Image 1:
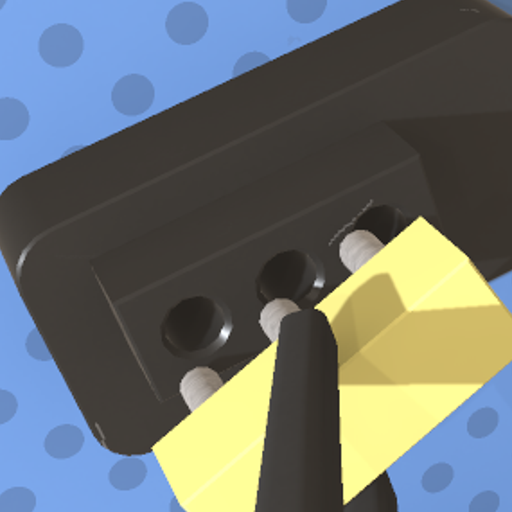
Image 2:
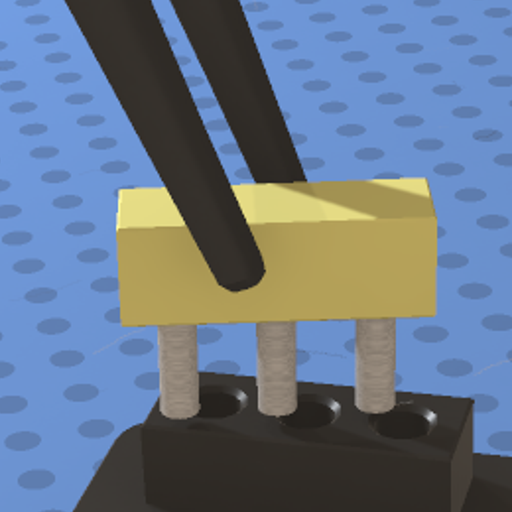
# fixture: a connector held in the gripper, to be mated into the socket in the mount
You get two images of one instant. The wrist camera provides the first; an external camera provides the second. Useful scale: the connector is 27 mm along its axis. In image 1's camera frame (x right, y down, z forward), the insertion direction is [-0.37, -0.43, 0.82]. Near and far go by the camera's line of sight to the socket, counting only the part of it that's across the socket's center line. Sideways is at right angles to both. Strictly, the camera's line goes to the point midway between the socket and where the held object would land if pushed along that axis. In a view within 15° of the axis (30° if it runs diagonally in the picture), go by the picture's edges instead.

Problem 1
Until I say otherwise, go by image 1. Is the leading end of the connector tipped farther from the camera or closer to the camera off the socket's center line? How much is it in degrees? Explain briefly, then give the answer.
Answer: Leading end at [279, 317]
20 mm back along its center line: [338, 392]
If it were straight, that would be at [342, 402]
The difference has a component of 10.7 px closer to the camera
At about 7.67 px/mm, that's 10.7 / 7.67 = 1.4 mm
Its tail end leans asin(1.4 / 20) = 4° that way, so its leading end points farther from the camera
Final answer: Farther, 4°
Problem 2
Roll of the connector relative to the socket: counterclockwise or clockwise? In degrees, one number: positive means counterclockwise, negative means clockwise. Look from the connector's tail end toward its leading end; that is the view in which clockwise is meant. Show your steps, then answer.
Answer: Across its leading end, its midline runs from [185, 397] to [372, 237]
Matched to the socket, that would run from [168, 372] to [387, 263]
So it's rolled about 16° counterclockwise
Final answer: 16
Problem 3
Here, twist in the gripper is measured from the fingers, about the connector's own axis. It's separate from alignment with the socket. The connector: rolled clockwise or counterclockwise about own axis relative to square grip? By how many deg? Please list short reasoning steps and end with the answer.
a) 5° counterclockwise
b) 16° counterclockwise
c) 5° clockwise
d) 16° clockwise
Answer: Across its leading end, its midline runs from [185, 397] to [372, 237]
Square in the fingers, that would run from [168, 372] to [387, 263]
So it's rolled about 16° counterclockwise
Final answer: b
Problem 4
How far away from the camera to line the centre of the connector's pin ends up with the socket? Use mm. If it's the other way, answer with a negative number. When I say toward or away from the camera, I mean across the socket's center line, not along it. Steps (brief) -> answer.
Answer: Image 1: leading end at [279, 317], socket at [290, 280]
Image 2: leading end at [277, 407], socket at [306, 411]
Let g be the gap along the axis, d the offset away from image 1's camera, and s the offset to the right in image 1
s ≈ -3.6 mm
In image 1 it looks 2.5 mm out along the axis: 0.54 g + 0.84 d + 0.02 s = 2.5
In image 2 it looks 0.6 mm out along the axis: 0.86 g - 0.51 d - 0.01 s = 0.6
Solving: g = 1.8 mm, d = 1.9 mm
Final answer: -1.9
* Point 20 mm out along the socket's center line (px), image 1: [354, 361]
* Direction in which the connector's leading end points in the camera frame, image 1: [-0.35, -0.38, 0.86]
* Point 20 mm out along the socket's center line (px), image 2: [303, 268]
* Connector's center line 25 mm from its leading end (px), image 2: [274, 219]
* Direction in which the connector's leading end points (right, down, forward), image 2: [0.06, 0.88, 0.47]
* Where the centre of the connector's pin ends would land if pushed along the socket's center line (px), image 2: [277, 419]
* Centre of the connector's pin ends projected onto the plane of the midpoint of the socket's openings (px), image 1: [274, 310]
